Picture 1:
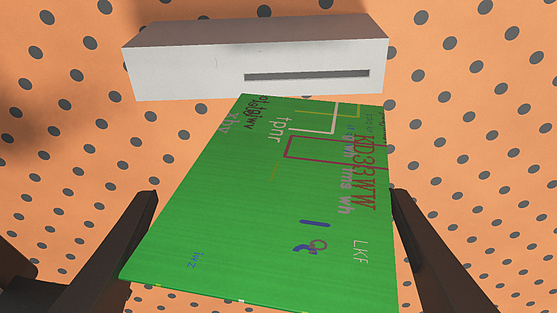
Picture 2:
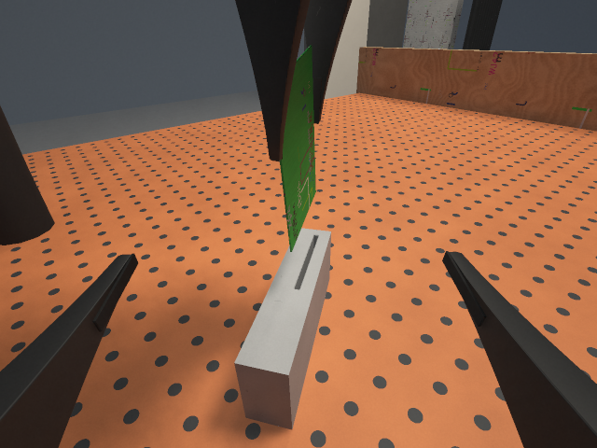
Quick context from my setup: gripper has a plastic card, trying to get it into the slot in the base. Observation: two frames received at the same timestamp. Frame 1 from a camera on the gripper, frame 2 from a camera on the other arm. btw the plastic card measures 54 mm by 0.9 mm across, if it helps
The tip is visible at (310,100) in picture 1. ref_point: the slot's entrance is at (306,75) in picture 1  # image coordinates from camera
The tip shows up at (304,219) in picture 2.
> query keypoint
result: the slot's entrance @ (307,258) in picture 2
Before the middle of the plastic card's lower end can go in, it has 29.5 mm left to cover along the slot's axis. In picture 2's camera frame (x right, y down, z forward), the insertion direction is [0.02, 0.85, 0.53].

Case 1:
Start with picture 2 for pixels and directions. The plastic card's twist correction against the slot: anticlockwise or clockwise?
The twist correction is anticlockwise.
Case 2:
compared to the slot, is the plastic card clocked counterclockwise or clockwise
clockwise
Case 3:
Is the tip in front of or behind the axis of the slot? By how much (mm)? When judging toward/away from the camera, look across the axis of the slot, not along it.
Behind, 0.3 mm
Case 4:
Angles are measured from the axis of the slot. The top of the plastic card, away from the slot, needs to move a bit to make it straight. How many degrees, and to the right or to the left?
2° to the right
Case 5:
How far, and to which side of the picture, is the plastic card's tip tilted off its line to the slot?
2° to the right
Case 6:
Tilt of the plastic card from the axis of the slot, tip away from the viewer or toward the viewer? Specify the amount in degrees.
Away, 11°
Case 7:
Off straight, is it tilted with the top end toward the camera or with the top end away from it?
Top toward
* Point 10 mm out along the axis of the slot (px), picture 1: (307,84)
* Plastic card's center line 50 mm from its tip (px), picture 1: (285,182)
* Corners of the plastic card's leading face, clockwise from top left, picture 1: (245,93), (380,105), (379,107), (245,95)
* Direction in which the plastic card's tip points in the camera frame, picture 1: [0.20, -0.57, 0.80]
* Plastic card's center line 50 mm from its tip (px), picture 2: (299,142)
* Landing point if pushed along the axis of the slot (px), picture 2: (305,258)
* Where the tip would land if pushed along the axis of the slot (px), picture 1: (306,71)
